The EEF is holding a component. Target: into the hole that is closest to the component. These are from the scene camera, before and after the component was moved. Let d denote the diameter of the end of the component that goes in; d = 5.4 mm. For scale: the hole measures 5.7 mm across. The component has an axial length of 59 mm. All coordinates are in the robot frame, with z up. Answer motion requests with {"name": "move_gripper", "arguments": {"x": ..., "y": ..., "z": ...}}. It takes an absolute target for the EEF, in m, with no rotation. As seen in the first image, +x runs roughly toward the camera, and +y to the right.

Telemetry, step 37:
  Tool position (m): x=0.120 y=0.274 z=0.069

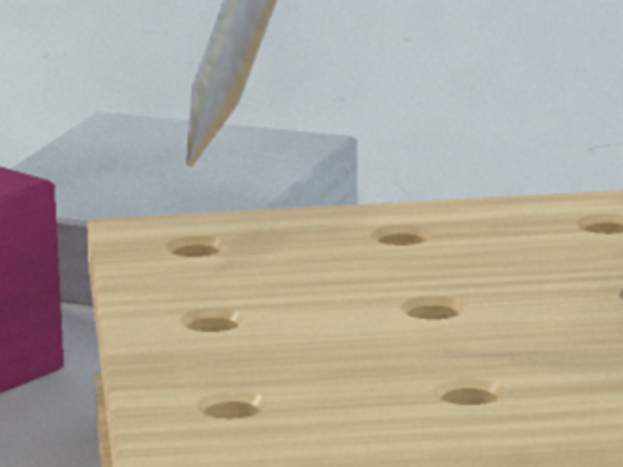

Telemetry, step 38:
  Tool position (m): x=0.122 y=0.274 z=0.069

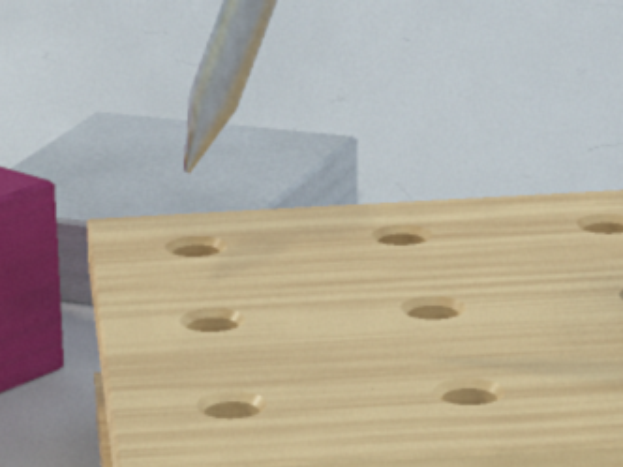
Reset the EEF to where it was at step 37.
{"name": "move_gripper", "arguments": {"x": 0.120, "y": 0.274, "z": 0.069}}
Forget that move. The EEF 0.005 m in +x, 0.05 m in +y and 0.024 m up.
{"name": "move_gripper", "arguments": {"x": 0.127, "y": 0.324, "z": 0.093}}
